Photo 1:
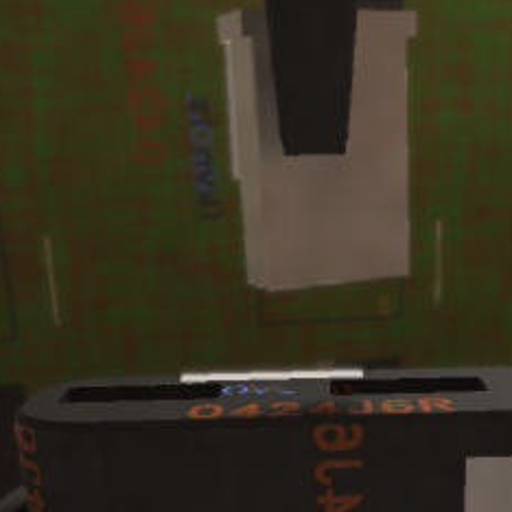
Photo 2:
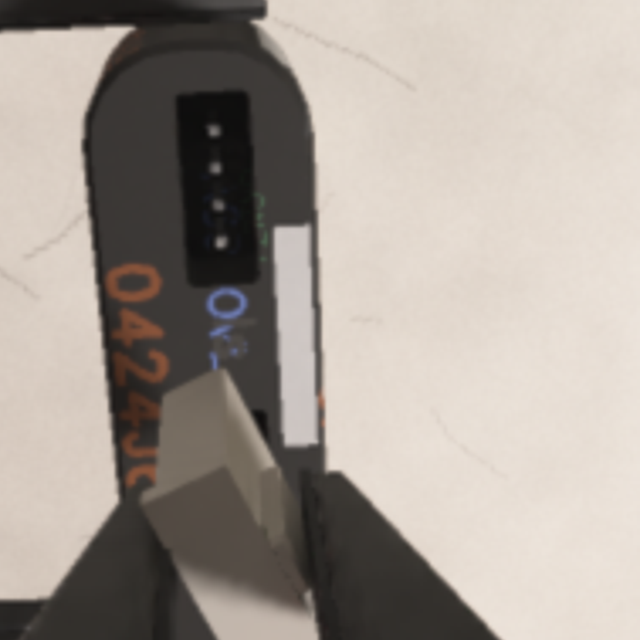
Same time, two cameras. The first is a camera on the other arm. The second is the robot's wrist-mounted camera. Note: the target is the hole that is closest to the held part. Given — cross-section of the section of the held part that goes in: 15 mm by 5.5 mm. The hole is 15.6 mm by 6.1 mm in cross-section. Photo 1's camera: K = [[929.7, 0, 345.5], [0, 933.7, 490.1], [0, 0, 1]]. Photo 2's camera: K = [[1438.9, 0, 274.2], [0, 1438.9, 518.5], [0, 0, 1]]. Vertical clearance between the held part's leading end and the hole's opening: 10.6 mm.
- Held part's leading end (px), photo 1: [329, 280]
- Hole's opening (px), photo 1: [407, 385]
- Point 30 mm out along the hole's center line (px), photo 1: [409, 56]
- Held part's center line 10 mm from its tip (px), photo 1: [324, 170]
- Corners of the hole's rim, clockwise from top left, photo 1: [329, 380], [479, 376], [490, 391], [331, 395]
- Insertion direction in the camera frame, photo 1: [0.02, 0.94, 0.35]
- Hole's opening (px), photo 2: [237, 493]
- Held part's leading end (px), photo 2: [235, 460]
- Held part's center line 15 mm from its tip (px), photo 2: [239, 539]
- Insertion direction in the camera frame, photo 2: [-0.05, -0.42, 0.90]
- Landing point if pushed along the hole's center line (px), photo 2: [232, 412]
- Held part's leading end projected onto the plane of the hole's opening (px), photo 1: [331, 387]
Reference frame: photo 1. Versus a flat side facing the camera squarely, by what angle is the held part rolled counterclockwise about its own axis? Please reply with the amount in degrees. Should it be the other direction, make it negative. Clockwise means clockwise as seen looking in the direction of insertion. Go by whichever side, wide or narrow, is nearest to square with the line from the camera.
24
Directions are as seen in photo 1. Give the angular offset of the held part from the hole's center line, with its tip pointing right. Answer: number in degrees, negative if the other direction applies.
1
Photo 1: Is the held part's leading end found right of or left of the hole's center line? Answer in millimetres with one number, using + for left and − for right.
7.6
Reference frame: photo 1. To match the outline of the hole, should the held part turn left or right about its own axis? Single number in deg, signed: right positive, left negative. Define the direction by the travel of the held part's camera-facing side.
-23
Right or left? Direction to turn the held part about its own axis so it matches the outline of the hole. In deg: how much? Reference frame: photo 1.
23 degrees left
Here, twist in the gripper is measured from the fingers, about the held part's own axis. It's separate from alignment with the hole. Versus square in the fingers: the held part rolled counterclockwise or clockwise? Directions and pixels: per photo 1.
Counterclockwise
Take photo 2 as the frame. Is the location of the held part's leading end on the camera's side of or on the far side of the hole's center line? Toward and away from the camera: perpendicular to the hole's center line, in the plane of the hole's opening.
Camera's side
